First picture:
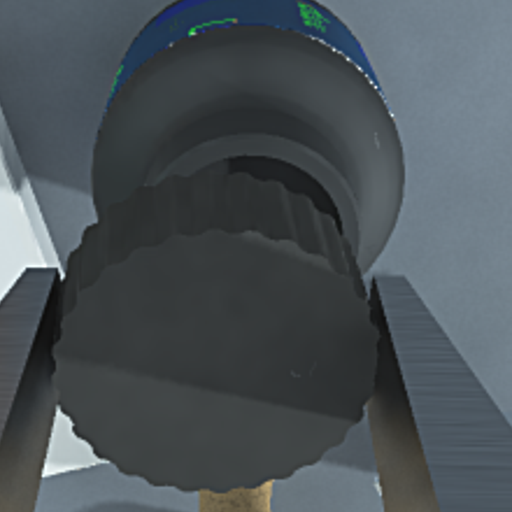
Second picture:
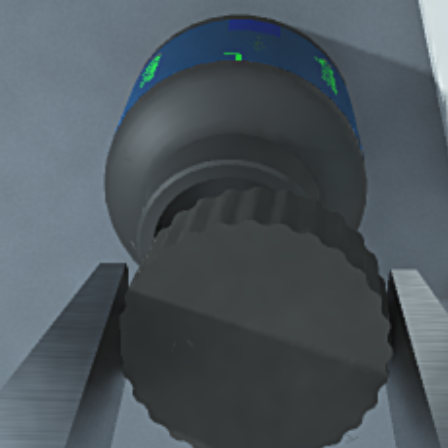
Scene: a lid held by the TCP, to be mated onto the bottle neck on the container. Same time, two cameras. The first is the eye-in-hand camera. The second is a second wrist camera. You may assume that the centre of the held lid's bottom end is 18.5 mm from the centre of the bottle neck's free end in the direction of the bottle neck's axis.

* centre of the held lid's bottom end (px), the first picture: (211, 304)
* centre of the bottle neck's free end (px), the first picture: (249, 243)
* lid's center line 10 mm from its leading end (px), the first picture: (215, 352)
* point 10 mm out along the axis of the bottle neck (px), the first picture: (251, 274)
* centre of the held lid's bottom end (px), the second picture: (260, 306)
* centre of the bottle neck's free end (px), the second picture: (231, 248)
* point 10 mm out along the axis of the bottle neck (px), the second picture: (228, 278)
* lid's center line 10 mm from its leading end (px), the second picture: (255, 336)
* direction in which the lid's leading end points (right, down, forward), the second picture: [0.08, -0.38, 0.92]
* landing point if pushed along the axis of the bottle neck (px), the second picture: (261, 248)
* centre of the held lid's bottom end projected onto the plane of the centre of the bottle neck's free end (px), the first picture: (213, 243)
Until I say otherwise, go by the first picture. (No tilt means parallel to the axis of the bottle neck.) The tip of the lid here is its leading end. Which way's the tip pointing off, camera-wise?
Toward the camera.
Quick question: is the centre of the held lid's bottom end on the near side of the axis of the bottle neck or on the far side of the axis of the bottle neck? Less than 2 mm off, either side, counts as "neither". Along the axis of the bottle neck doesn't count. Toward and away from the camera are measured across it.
neither
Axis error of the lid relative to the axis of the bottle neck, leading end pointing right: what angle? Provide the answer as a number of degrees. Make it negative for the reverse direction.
-4
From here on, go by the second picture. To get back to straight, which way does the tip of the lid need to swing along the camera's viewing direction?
Toward the camera
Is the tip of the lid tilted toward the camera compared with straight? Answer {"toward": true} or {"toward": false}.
{"toward": false}
